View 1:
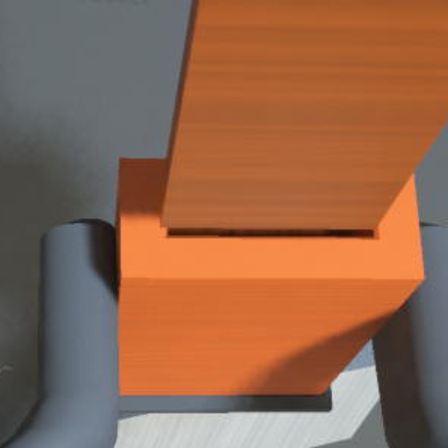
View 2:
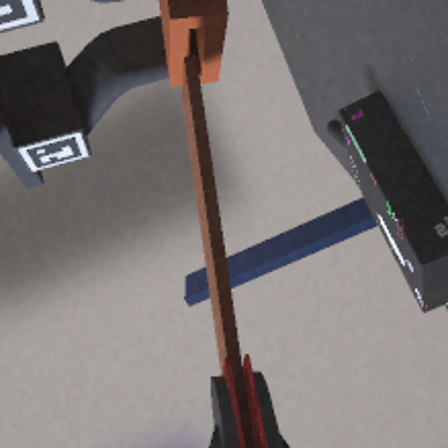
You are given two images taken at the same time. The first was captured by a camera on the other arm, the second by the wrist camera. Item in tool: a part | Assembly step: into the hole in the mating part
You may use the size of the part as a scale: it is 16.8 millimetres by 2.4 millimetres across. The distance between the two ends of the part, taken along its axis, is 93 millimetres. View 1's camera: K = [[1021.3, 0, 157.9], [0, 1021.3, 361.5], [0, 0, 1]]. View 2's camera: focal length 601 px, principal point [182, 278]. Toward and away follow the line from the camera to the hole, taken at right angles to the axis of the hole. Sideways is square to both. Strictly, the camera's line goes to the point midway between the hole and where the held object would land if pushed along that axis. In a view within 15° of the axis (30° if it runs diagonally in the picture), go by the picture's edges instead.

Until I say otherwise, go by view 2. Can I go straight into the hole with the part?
No. Shift the part 2.2 mm to the right and 1.7 mm away from the viewer. Then slide it straight in.
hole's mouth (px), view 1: [270, 217]
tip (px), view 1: [267, 215]
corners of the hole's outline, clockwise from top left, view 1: [166, 200], [372, 201], [375, 235], [167, 234]
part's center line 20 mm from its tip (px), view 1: [326, 70]
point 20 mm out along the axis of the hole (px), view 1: [325, 89]
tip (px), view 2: [188, 78]
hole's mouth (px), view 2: [196, 54]
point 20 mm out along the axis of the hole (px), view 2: [209, 147]
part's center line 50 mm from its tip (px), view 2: [224, 327]
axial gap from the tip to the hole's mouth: 5.7 mm
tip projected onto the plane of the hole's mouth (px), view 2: [184, 51]
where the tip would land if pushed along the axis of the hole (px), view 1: [255, 244]
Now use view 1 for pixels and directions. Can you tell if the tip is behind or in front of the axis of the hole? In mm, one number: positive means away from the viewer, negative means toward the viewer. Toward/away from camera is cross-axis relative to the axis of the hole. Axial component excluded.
-2.8
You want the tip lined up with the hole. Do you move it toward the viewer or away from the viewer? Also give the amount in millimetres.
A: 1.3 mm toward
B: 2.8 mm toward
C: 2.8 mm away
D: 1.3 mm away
C
